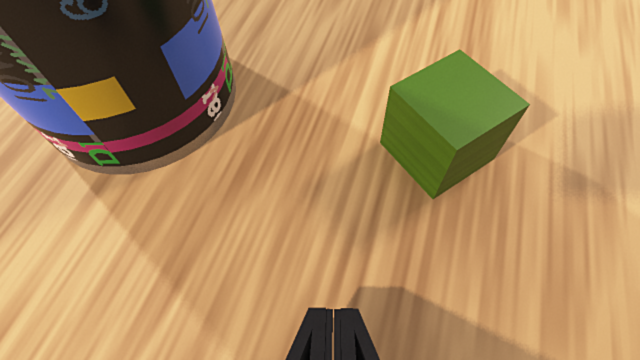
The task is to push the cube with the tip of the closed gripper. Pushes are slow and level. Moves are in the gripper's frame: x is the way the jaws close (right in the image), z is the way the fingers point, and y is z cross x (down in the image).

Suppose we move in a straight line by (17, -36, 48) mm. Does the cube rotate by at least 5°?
Yes.

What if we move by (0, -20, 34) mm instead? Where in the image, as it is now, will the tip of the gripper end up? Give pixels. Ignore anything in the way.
(334, 184)

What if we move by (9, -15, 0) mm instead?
(374, 266)

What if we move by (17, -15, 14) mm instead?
(404, 235)
